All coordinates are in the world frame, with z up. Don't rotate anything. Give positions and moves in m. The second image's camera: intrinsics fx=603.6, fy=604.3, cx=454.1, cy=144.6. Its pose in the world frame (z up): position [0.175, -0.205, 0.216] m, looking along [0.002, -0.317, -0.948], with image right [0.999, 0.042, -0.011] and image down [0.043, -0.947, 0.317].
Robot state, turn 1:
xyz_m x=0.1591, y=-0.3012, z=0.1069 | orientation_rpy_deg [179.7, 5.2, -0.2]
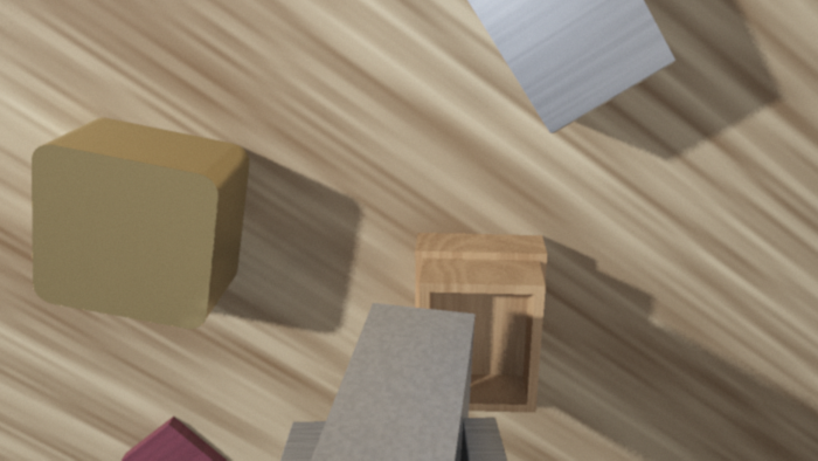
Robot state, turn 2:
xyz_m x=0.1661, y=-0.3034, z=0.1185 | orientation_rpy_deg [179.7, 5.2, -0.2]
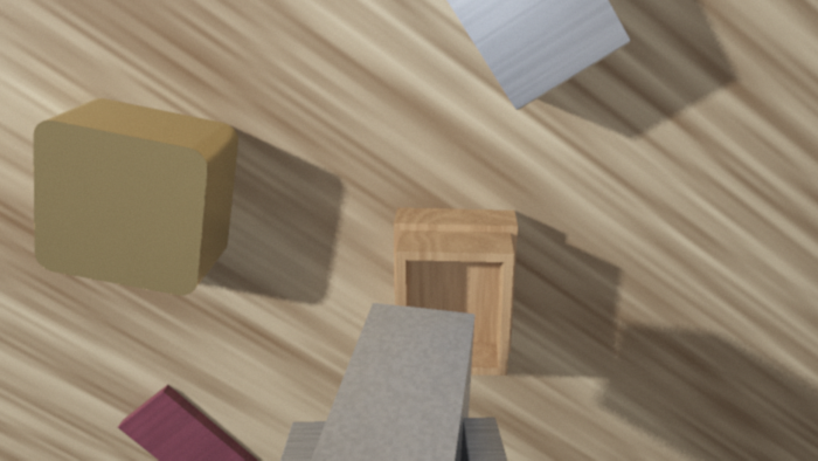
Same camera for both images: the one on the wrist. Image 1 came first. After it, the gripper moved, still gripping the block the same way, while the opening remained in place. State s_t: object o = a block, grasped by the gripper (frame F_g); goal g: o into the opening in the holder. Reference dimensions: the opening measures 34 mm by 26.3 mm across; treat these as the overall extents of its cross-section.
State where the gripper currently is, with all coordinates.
x=0.1661, y=-0.3034, z=0.1185
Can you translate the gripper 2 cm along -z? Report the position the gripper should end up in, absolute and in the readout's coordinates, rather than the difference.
x=0.1661, y=-0.3034, z=0.0985
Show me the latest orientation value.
[179.7, 5.2, -0.2]
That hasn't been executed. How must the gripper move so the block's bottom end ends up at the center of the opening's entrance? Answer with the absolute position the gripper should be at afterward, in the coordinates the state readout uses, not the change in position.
x=0.1733, y=-0.3061, z=0.0960
